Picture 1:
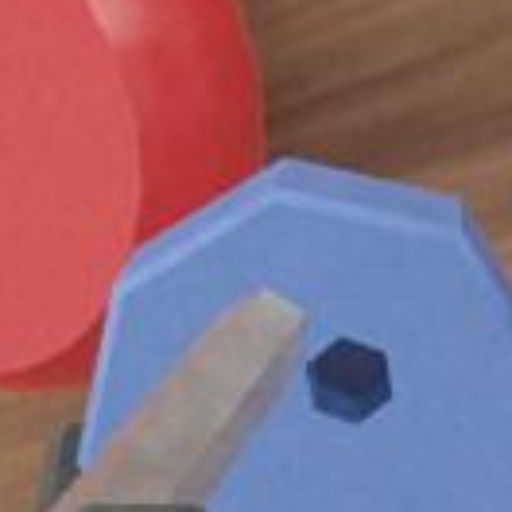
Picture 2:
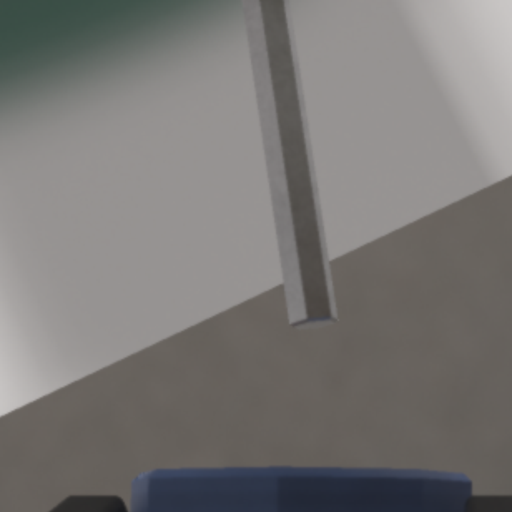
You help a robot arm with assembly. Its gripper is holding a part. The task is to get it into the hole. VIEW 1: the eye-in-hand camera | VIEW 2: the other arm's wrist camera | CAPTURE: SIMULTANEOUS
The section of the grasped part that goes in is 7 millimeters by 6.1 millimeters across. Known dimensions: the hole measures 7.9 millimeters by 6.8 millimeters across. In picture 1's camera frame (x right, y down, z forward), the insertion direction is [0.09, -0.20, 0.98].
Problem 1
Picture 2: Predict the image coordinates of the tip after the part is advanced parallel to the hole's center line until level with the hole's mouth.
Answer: (312, 476)

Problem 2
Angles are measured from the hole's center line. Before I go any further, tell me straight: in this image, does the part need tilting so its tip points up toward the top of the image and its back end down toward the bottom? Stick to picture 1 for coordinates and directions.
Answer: No

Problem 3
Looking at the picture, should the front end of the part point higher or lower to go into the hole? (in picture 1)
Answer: lower

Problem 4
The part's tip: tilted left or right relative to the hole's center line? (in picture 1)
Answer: right

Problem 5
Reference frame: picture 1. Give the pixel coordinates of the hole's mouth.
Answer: (349, 381)

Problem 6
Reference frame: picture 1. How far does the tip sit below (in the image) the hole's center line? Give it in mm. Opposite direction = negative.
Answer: -9.3

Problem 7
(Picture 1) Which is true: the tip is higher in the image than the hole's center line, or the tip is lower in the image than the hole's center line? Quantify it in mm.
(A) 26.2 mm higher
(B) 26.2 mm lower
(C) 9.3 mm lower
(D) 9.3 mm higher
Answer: D

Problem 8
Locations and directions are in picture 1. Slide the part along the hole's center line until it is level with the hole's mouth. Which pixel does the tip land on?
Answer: (285, 271)

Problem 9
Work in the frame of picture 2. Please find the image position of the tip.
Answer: (314, 324)

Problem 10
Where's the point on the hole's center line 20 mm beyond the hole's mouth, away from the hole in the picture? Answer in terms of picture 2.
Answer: (334, 319)

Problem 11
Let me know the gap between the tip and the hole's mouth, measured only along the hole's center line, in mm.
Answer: 21.2

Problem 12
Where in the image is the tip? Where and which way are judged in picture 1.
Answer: (266, 332)

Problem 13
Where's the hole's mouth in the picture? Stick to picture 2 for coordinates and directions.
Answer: (332, 474)

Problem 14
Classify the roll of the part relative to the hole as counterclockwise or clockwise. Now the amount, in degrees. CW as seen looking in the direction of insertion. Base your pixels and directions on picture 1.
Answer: 10° clockwise

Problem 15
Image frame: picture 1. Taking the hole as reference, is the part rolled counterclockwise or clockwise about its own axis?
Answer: clockwise

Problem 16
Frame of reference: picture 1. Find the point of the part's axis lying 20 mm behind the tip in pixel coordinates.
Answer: (199, 418)
